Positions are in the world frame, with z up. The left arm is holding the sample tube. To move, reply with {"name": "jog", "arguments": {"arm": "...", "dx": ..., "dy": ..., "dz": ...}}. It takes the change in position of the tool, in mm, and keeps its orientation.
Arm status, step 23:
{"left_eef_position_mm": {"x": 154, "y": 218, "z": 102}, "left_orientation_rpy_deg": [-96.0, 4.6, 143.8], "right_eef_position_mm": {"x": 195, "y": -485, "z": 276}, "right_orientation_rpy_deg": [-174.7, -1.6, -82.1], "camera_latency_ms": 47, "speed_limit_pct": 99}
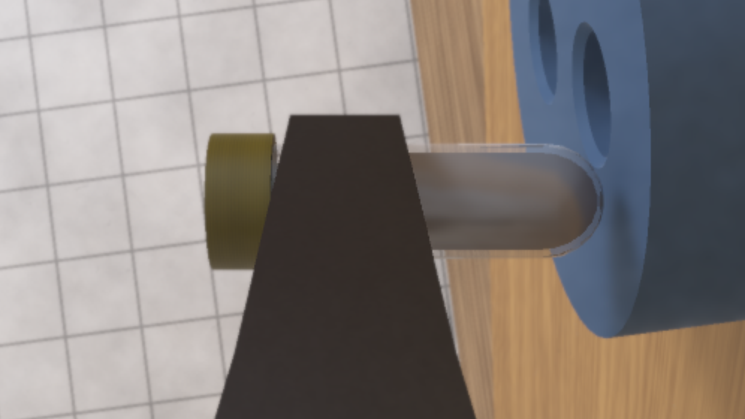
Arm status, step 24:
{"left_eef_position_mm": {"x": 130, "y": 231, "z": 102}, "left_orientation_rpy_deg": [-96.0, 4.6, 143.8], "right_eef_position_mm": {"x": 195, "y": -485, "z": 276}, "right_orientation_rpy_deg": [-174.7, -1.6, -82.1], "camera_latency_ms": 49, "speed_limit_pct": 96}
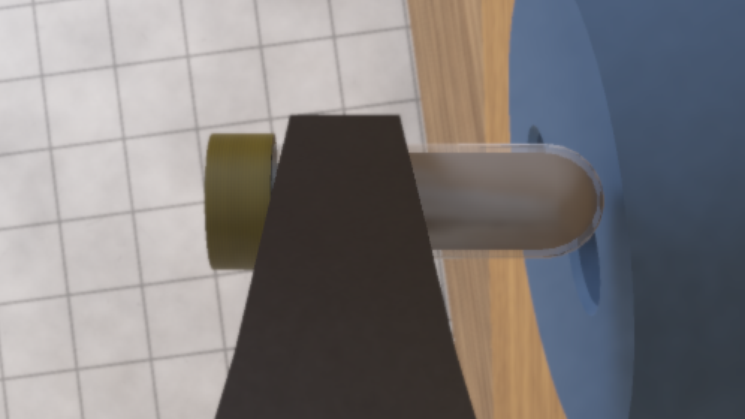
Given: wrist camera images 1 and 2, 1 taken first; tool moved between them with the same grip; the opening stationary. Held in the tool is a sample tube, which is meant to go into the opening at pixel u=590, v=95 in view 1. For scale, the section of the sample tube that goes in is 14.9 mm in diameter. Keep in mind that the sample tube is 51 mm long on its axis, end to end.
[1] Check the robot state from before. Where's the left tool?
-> {"x": 130, "y": 231, "z": 102}

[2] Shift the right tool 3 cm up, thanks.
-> {"name": "jog", "arguments": {"arm": "right", "dx": 0, "dy": 0, "dz": 30}}

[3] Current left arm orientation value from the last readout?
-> [-96.0, 4.6, 143.8]

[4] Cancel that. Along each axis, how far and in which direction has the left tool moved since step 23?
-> {"x": -24, "y": 13, "z": 0}
